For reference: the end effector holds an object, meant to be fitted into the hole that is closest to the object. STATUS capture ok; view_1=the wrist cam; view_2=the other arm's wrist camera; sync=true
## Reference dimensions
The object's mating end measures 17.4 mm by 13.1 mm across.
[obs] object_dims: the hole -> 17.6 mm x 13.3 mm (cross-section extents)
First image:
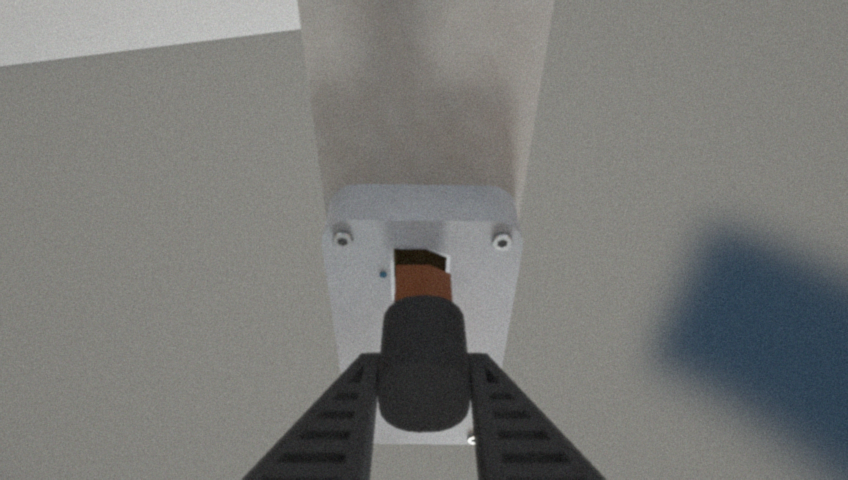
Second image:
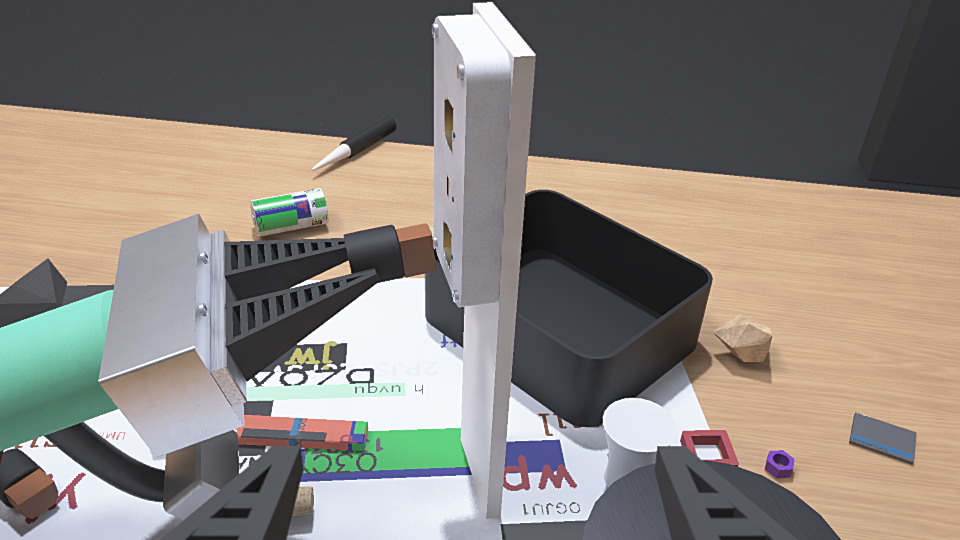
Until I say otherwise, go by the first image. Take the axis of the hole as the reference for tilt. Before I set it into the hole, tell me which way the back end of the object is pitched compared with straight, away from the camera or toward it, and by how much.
Toward the camera by 6°

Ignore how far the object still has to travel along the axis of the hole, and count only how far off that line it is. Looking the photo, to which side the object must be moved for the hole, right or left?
Left
